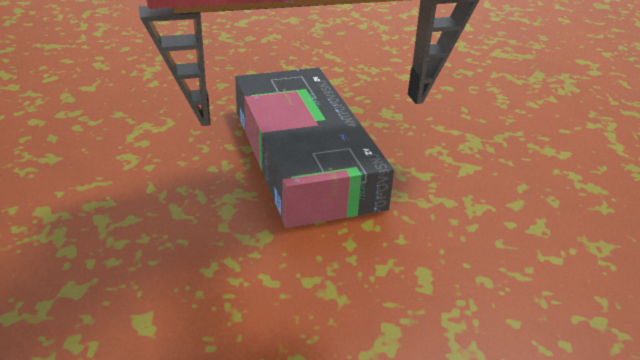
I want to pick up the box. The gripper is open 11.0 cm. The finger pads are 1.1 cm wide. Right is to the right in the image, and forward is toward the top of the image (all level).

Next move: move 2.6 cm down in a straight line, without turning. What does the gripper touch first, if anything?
Nothing
